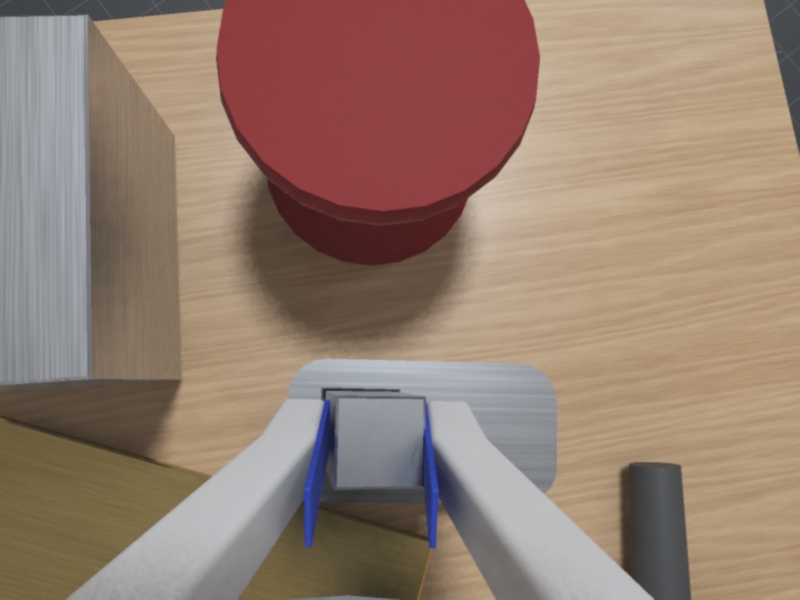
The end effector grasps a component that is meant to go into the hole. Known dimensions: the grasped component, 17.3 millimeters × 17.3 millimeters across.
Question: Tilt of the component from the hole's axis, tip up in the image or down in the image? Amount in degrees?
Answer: 1° up
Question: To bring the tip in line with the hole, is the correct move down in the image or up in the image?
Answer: down
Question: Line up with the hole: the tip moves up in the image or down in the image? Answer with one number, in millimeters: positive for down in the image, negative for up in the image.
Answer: 1
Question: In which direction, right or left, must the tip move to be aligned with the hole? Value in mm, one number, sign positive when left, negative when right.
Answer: 0
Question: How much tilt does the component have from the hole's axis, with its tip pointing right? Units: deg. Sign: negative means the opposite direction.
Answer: -5
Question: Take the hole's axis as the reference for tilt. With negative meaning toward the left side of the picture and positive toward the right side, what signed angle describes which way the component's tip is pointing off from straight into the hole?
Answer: -5°
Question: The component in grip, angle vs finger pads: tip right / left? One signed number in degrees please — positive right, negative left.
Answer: -8
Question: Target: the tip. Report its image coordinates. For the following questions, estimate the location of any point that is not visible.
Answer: (360, 427)
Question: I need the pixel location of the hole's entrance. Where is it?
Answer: (359, 428)
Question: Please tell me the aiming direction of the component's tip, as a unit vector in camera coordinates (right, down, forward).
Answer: [-0.17, 0.12, 0.98]
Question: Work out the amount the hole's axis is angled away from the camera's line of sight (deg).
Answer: 4
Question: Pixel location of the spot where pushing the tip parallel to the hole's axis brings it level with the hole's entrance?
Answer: (359, 424)
